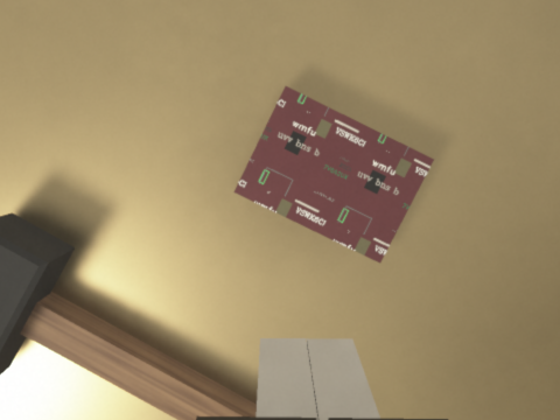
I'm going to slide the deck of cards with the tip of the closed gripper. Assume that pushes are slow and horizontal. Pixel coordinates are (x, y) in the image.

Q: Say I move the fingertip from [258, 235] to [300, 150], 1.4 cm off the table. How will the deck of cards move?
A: It slides, and turns clockwise by about 40° (seen from above).
